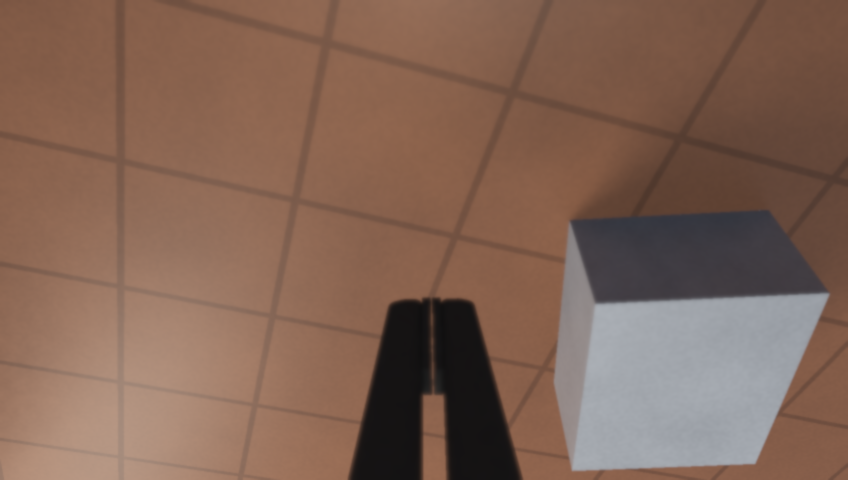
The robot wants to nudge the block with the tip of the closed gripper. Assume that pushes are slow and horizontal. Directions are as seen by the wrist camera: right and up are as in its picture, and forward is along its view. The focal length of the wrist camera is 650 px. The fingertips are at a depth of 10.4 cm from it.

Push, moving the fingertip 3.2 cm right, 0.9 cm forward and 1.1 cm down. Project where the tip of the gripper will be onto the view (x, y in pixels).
(616, 368)

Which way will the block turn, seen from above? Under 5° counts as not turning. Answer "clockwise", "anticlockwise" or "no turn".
no turn

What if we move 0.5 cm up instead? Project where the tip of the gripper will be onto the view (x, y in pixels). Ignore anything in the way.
(431, 280)

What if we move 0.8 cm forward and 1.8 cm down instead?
(430, 411)
